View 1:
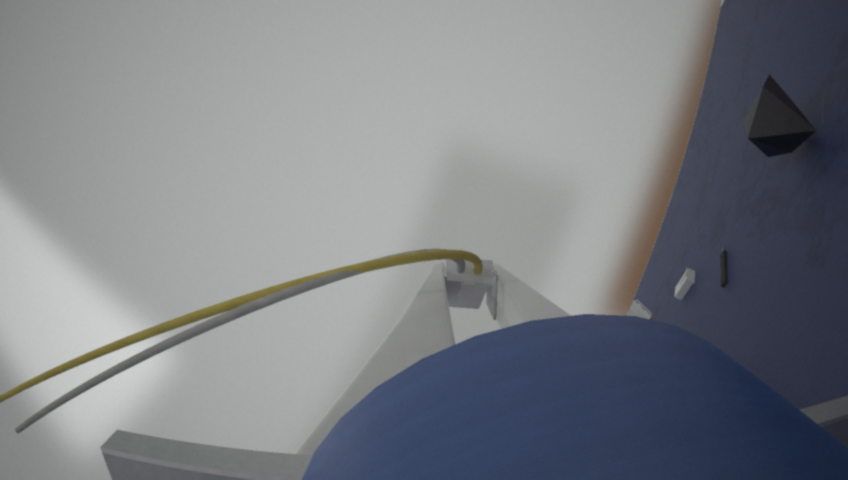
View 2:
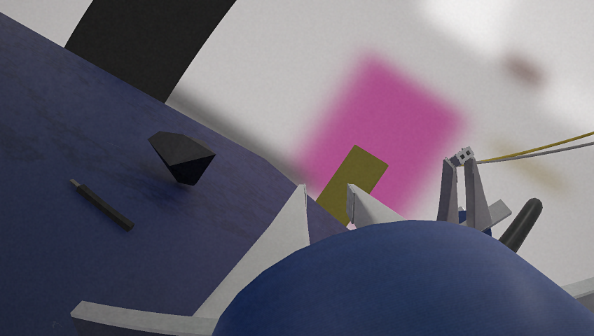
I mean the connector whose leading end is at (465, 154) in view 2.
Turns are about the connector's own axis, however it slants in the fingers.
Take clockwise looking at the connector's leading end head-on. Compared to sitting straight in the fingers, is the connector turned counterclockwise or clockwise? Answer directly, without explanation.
counterclockwise

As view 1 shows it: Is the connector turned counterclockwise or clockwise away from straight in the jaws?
clockwise

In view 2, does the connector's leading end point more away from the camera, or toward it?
toward
